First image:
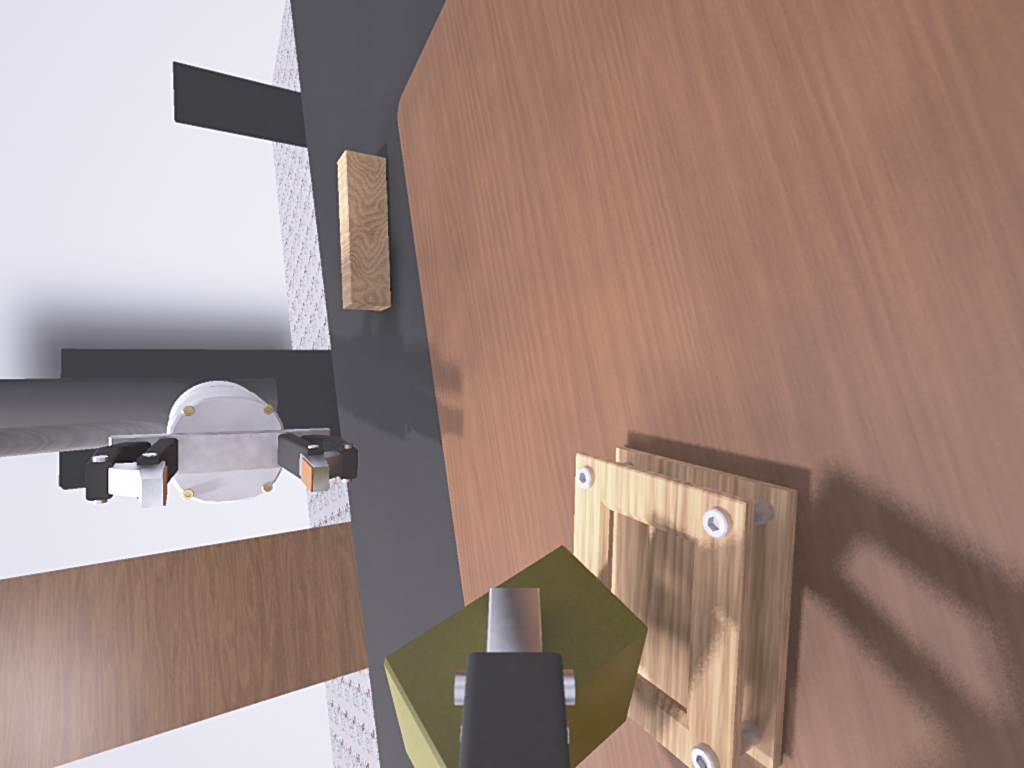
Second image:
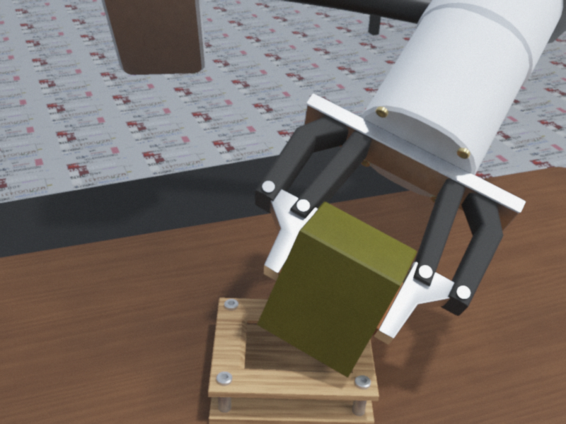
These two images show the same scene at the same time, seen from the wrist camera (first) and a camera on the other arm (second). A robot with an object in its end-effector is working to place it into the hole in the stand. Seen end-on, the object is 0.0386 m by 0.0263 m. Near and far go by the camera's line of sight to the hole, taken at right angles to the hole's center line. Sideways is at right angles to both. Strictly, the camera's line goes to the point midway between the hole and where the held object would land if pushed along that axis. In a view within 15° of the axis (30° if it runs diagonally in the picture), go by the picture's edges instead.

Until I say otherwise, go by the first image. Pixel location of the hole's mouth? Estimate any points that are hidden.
(640, 605)

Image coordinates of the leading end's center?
(596, 632)

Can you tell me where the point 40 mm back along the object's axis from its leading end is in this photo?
(452, 744)

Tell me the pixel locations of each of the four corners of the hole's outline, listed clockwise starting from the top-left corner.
(605, 509), (690, 544), (682, 716), (600, 654)

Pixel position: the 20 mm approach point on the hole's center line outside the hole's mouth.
(575, 628)

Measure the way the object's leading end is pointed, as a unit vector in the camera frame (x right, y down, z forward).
[0.80, -0.33, 0.50]

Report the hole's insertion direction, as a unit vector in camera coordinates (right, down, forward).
[0.85, -0.03, 0.53]

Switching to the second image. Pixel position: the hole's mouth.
(295, 342)

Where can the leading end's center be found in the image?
(313, 333)

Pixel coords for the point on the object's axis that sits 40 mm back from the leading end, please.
(353, 253)

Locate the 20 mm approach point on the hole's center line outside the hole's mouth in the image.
(297, 304)

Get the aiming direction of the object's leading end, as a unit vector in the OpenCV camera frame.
[-0.34, 0.80, 0.50]

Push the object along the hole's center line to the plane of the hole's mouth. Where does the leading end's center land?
(311, 351)

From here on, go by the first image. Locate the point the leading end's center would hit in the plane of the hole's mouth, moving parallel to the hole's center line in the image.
(626, 621)

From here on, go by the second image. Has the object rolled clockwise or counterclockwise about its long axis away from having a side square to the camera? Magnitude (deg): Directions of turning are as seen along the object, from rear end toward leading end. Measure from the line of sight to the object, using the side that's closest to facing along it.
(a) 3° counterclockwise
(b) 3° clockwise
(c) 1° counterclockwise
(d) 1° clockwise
b

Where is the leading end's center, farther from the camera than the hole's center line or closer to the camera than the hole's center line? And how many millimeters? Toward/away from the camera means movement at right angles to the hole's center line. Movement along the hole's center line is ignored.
closer, 4.2 mm

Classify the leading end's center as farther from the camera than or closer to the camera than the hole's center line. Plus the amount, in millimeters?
closer, 4.2 mm

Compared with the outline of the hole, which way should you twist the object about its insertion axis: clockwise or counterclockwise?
Twist it counterclockwise.

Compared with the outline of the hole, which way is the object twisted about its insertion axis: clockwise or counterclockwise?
It's twisted clockwise.

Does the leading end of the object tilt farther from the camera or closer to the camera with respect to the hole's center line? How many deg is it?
closer, 3°

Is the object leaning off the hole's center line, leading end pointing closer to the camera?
yes

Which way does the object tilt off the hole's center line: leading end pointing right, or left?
left

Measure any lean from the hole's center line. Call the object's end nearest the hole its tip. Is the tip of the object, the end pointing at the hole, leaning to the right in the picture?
No
